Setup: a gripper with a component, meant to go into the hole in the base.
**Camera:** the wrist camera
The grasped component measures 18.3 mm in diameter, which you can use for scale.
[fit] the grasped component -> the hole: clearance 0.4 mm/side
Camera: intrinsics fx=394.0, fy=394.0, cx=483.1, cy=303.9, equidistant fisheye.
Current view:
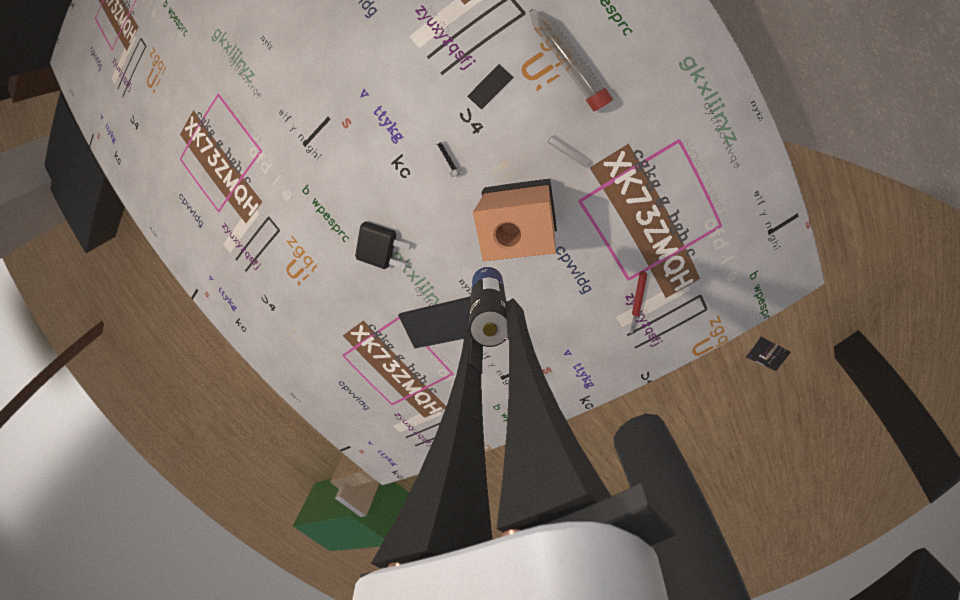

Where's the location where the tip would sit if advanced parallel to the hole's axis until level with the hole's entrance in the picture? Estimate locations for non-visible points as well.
[500, 239]
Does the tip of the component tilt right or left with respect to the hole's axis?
Left
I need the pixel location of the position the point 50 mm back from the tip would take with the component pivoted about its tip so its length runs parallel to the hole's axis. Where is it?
[473, 327]
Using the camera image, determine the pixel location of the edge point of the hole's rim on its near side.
[511, 224]
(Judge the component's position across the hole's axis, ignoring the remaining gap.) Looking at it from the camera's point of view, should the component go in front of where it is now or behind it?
front
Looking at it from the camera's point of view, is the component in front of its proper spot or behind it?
behind
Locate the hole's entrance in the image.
[508, 235]
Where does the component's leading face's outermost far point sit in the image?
[483, 295]
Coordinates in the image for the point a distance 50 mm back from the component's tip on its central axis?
[489, 315]
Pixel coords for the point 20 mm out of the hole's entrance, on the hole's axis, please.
[505, 245]
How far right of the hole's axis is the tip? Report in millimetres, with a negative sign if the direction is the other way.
-4.7
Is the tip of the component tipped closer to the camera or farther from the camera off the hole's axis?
Farther
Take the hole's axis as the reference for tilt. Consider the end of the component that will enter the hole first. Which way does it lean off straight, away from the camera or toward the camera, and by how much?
Away from the camera, 10°
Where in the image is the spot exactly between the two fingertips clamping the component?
[493, 317]
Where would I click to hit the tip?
[487, 281]
